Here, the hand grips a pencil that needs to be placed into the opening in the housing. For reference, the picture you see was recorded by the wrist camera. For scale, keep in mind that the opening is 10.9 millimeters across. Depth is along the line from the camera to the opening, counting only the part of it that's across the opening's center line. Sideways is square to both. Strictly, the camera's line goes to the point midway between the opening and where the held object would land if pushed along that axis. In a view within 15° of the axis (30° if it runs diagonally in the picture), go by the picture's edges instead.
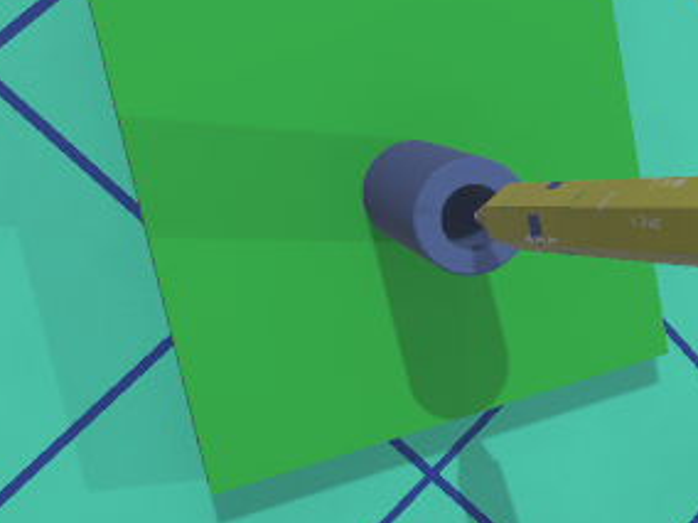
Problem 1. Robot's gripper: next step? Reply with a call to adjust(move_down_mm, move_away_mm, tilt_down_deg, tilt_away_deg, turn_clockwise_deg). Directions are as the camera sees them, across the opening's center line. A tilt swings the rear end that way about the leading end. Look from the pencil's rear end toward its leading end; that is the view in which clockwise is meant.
adjust(0.4, 0.6, 7, 2, 0)
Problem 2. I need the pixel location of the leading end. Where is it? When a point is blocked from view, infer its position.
x=477, y=215
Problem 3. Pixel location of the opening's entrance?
x=473, y=217
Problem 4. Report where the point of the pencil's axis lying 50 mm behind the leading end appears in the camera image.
x=603, y=219
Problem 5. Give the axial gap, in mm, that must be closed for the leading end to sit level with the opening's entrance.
2.9 mm
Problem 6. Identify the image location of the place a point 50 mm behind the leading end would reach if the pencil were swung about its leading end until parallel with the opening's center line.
x=596, y=266
